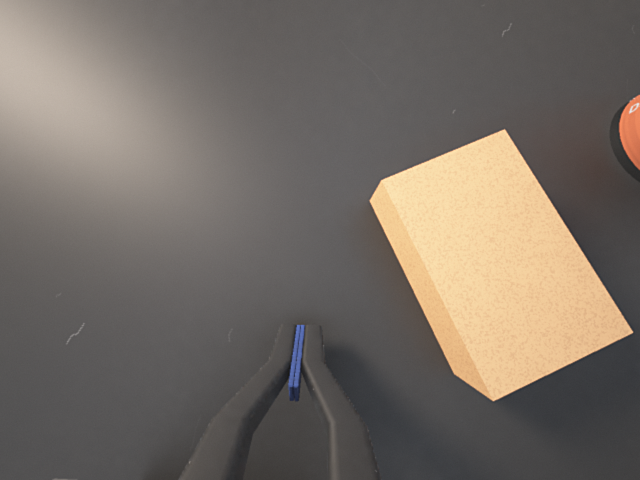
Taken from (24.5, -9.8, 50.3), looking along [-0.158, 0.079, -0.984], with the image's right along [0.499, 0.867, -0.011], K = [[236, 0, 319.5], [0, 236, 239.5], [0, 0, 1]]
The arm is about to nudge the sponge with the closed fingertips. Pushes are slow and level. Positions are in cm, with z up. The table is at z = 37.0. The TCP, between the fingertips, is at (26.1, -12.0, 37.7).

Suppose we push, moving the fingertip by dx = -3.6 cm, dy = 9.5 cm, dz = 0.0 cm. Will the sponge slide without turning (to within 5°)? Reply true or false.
false
